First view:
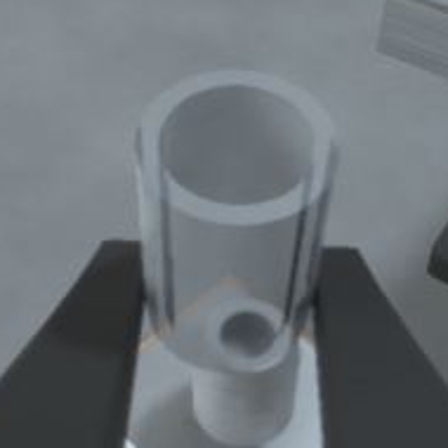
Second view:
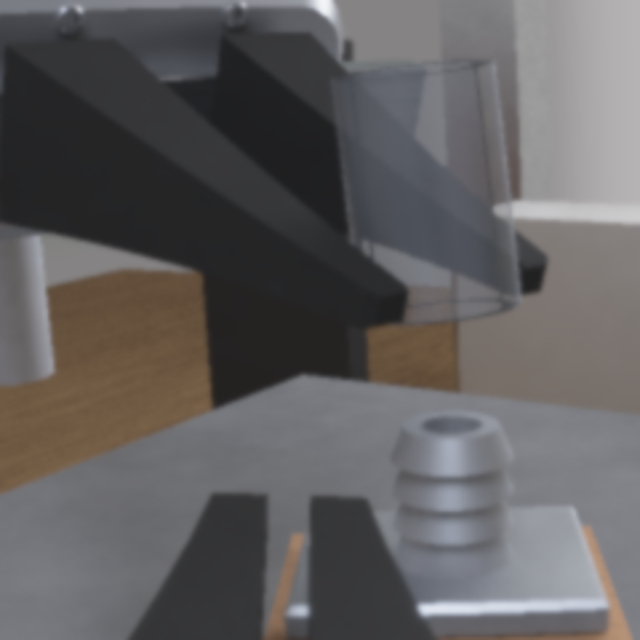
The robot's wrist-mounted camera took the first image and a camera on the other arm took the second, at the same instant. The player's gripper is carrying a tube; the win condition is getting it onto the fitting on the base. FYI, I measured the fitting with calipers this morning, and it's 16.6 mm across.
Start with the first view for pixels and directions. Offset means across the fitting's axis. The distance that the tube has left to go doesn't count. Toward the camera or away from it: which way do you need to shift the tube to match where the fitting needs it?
Away

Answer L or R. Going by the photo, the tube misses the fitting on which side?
L

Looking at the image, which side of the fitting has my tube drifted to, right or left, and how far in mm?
Left, 2.9 mm

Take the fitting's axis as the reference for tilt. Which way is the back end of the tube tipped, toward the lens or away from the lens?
Toward the lens
